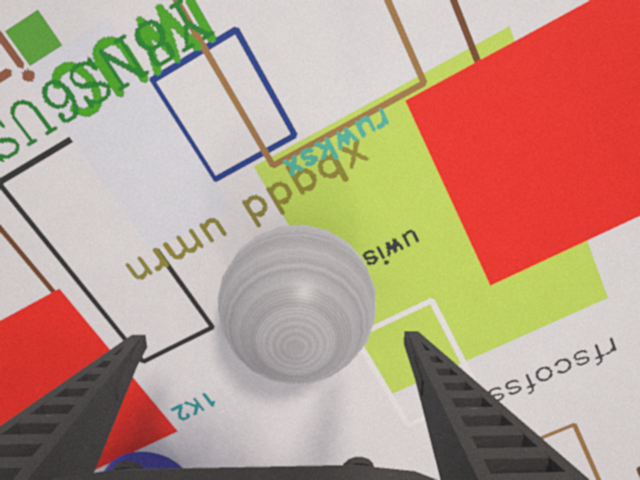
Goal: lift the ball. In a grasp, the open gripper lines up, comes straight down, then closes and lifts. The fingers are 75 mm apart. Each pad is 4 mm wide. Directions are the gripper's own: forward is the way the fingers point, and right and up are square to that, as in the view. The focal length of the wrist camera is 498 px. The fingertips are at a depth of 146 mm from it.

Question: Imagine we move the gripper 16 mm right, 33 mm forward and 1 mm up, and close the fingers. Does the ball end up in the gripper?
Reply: No.
